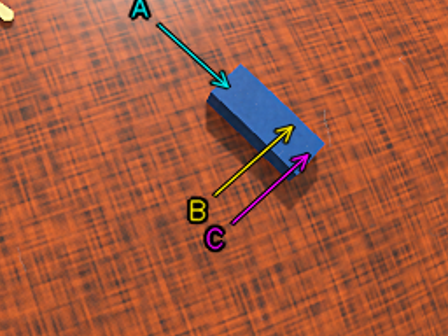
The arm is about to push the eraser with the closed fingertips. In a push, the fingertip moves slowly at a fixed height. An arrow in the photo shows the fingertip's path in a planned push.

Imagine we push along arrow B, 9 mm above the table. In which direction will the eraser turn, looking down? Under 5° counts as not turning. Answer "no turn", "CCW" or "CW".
CCW
